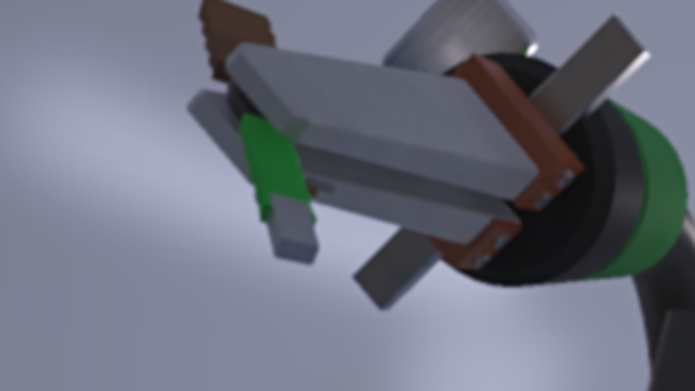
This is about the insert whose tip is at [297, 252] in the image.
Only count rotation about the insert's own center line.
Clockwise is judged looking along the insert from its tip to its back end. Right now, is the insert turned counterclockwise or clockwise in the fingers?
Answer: counterclockwise
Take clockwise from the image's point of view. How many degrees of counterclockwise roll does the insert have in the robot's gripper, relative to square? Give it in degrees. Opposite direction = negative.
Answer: 19
